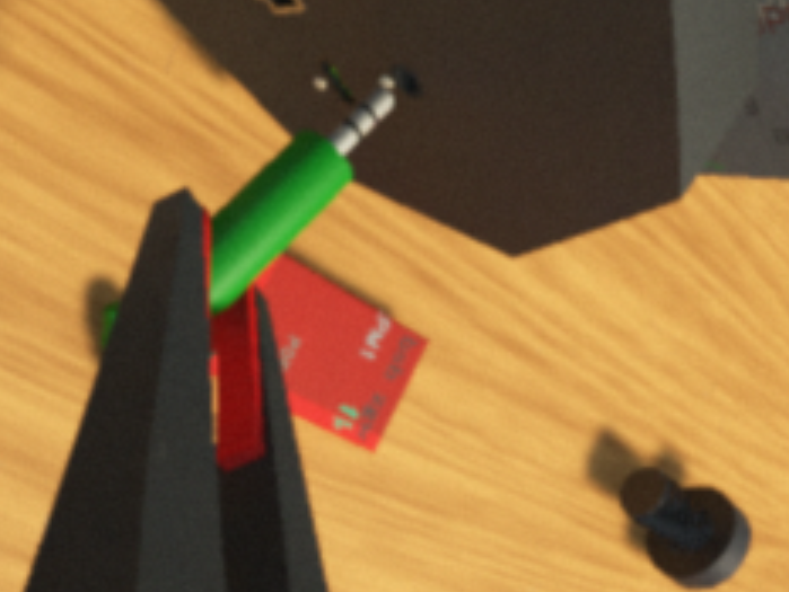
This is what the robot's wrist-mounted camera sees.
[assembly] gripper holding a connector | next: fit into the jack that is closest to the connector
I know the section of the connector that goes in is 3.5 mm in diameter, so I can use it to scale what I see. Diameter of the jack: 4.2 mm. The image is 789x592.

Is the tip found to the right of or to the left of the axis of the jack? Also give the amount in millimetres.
Left, 0.9 mm

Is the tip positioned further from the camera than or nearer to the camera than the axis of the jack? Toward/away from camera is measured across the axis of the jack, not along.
Further

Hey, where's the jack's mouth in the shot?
(407, 81)

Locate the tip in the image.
(386, 94)

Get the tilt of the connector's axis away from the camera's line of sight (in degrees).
62 degrees

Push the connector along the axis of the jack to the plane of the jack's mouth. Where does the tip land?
(398, 82)

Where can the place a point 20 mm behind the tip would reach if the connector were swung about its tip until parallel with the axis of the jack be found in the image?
(296, 185)
